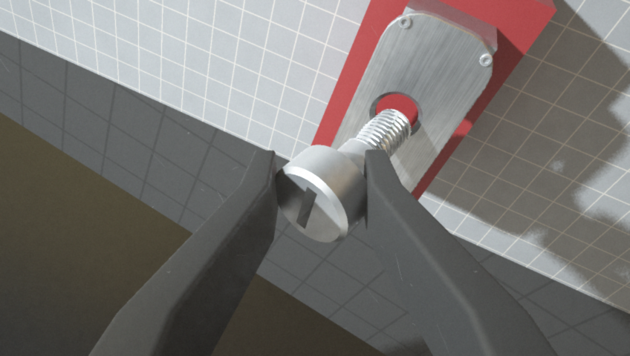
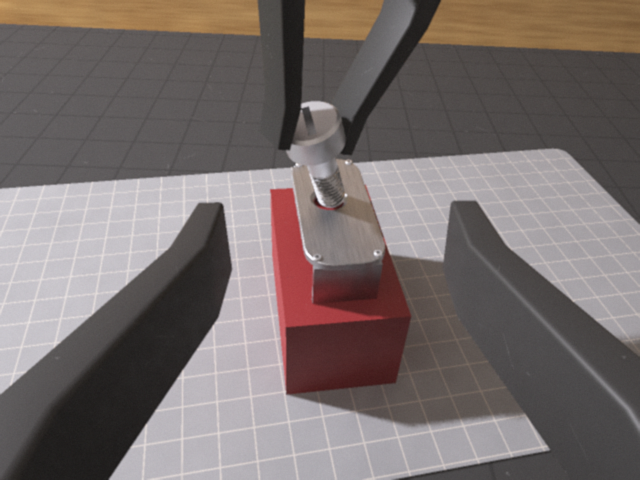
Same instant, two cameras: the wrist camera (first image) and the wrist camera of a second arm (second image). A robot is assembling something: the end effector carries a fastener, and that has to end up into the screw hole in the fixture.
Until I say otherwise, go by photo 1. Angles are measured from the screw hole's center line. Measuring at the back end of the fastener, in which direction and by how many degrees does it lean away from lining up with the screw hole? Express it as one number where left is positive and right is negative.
+17°
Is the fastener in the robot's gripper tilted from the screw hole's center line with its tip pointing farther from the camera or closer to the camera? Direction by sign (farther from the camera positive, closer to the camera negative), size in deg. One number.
-8
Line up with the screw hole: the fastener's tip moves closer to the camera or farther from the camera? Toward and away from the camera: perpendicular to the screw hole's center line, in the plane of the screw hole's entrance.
Closer
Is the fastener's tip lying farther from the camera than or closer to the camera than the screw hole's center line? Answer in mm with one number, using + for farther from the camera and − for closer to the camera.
+2.8
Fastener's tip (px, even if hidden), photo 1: (394, 125)
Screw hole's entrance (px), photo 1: (395, 116)
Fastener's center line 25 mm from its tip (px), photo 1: (360, 157)
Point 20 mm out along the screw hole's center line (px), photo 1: (385, 141)
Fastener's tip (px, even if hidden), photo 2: (332, 197)
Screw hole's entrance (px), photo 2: (329, 198)
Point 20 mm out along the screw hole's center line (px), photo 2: (330, 168)
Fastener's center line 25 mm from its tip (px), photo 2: (323, 167)
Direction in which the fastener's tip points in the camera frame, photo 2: [0.20, 0.58, 0.79]
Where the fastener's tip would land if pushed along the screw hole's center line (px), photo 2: (331, 200)
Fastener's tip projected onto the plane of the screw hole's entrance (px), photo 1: (395, 122)
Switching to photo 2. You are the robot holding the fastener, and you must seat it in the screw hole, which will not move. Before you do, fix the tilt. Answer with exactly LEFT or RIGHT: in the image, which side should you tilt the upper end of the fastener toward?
RIGHT
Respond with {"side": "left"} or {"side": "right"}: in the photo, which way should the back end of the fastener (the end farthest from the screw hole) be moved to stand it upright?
{"side": "right"}
